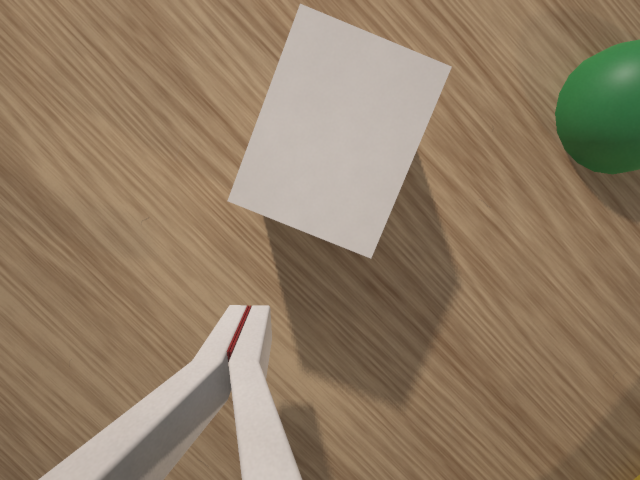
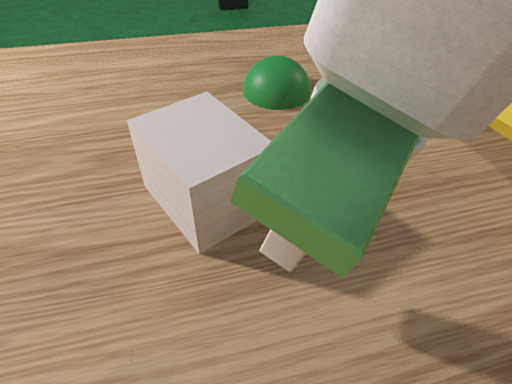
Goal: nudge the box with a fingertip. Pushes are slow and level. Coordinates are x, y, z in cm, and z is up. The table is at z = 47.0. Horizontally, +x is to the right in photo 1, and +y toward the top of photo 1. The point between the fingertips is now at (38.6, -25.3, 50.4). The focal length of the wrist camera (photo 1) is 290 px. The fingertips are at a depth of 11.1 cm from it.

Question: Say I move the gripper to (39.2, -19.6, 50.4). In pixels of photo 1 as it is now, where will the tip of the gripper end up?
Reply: (264, 172)

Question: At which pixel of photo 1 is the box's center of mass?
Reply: (334, 152)

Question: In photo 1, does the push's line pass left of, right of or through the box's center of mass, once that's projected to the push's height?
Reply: Left of it

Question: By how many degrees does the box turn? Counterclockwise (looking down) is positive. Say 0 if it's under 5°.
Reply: -21

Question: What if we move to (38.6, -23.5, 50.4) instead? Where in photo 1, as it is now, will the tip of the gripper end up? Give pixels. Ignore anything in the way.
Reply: (249, 278)

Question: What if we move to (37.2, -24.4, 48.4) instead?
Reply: (229, 286)

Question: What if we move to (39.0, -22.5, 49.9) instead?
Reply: (261, 249)
